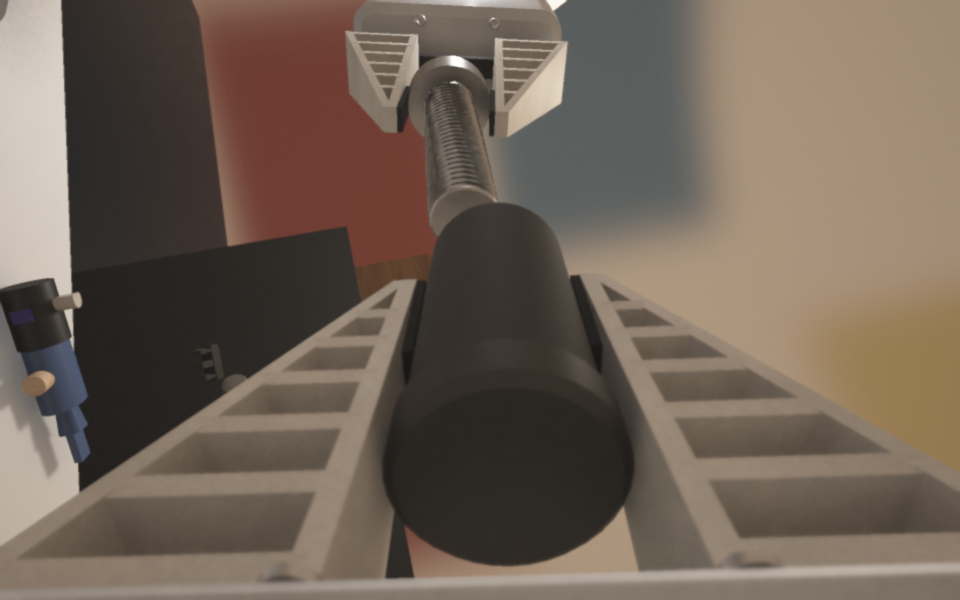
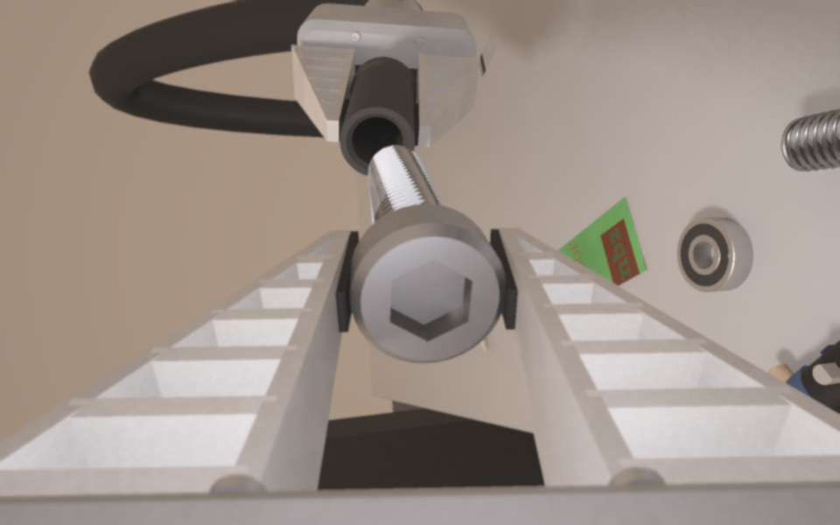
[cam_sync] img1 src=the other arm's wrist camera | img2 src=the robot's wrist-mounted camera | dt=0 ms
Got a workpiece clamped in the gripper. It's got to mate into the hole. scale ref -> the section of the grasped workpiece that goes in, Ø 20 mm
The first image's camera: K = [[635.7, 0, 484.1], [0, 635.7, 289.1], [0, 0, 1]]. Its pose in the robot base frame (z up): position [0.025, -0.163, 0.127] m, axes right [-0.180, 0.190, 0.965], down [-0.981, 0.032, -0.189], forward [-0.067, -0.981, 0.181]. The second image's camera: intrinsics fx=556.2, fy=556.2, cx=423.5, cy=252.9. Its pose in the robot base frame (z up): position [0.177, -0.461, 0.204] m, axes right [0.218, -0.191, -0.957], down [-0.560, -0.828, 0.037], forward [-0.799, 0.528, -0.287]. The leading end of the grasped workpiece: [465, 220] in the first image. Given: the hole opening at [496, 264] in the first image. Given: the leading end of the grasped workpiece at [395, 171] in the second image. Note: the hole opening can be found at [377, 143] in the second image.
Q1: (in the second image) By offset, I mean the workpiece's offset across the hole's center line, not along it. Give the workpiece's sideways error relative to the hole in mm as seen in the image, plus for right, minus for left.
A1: +7.7 mm
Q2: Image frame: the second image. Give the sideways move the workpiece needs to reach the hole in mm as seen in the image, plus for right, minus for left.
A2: -7.7 mm
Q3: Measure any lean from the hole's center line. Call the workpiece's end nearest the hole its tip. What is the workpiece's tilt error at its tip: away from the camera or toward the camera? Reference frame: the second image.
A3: The tip is off by 11.0° away from the camera.
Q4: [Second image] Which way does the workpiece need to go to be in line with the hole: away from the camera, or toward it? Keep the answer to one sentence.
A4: It needs to go away from the camera.
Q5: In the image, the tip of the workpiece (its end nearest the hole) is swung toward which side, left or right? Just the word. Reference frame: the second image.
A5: left
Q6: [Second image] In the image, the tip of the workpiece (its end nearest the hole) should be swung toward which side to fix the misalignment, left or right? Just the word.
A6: right
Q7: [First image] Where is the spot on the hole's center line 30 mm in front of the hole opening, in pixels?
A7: [494, 221]
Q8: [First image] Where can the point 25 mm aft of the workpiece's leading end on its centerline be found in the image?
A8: [459, 178]
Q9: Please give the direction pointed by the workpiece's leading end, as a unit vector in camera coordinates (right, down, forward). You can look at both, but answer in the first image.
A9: [0.09, 0.59, -0.80]
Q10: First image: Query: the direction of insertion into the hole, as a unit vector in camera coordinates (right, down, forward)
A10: [0.00, 0.43, -0.90]
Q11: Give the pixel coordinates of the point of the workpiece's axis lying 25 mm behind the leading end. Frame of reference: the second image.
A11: [401, 191]
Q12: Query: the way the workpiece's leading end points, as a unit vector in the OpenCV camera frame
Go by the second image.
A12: [-0.12, -0.39, 0.91]
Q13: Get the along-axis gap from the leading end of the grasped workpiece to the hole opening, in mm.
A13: 27.8
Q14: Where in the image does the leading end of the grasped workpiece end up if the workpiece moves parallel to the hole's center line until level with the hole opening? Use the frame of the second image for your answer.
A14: [397, 141]
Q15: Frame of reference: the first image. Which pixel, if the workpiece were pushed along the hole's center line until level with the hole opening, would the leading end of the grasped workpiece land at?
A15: [462, 260]
